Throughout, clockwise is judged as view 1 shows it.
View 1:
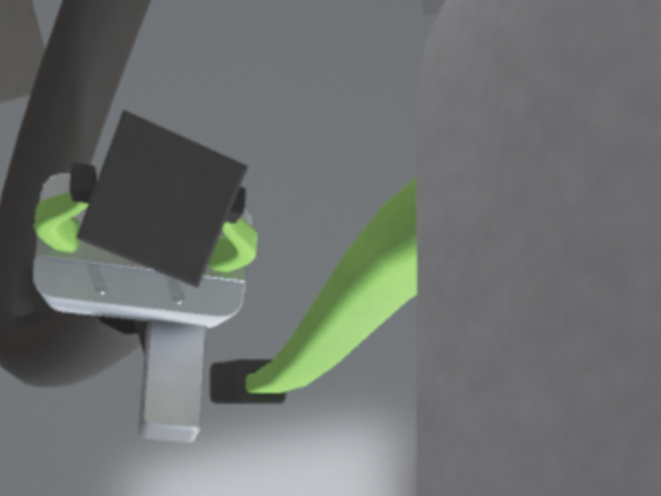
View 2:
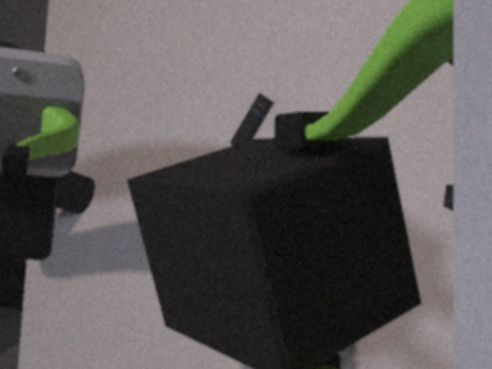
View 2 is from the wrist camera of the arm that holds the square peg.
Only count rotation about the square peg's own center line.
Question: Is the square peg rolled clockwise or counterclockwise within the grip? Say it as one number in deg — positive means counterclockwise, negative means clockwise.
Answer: -15
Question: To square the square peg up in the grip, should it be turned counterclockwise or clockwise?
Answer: Counterclockwise
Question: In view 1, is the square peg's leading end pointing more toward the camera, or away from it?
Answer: Toward
